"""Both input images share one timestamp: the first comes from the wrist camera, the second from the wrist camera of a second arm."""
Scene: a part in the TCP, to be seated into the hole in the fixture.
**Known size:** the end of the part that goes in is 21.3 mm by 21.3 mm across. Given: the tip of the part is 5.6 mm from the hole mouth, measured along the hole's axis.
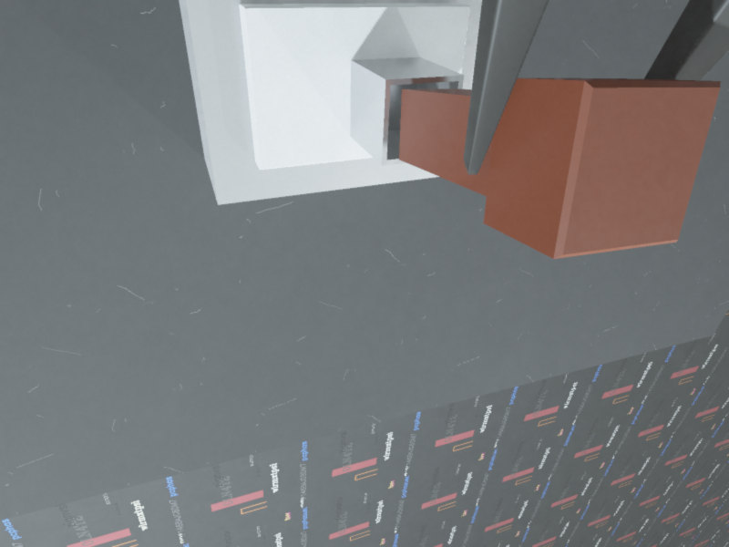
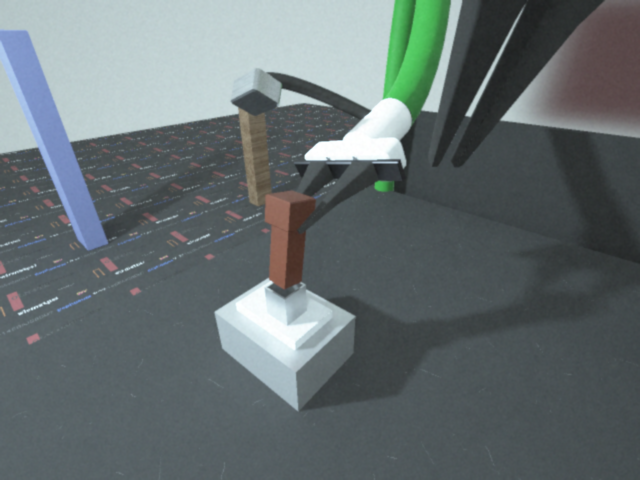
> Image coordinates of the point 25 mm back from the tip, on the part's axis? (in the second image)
(287,256)
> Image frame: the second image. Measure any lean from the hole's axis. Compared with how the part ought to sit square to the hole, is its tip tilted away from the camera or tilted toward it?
Toward it
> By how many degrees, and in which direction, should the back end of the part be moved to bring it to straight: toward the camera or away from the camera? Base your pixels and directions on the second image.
7.6°, toward the camera
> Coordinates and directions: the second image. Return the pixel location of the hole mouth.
(285,286)
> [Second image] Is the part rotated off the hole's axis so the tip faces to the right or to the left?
left
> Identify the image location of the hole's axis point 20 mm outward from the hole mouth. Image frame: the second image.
(283,268)
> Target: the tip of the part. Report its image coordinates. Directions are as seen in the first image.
(430,124)
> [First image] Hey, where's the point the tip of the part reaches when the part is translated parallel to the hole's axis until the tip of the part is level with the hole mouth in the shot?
(423,119)
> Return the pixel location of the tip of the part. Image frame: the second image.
(285,281)
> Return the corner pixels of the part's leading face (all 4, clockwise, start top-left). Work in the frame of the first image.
(401,89), (463,88), (457,156), (399,159)
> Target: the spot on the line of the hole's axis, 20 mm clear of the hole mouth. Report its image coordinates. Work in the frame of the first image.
(451,140)
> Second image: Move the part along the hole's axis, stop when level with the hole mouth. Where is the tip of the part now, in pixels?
(285,285)
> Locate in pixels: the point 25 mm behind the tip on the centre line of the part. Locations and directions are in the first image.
(472,134)
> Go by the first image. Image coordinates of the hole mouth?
(422,121)
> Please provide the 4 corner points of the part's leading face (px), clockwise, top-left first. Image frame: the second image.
(269,280), (286,273), (301,282), (284,289)
